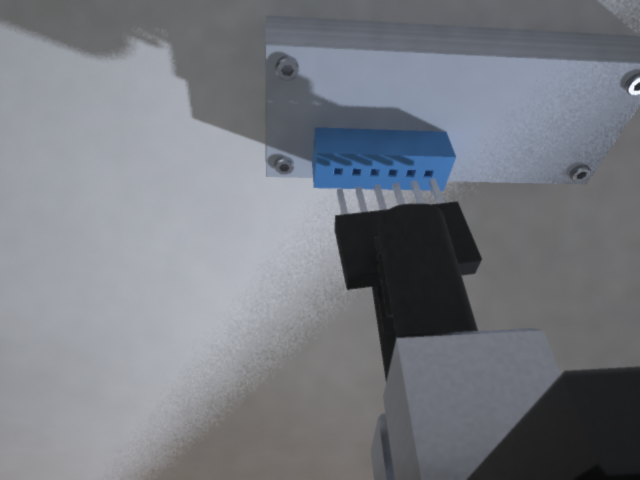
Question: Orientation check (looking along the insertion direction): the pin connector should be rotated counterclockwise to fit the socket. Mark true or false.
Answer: False
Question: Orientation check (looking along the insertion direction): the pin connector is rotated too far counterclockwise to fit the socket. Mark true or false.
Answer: True
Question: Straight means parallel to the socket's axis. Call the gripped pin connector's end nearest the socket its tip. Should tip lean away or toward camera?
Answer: away
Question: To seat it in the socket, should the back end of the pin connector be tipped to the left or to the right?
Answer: left
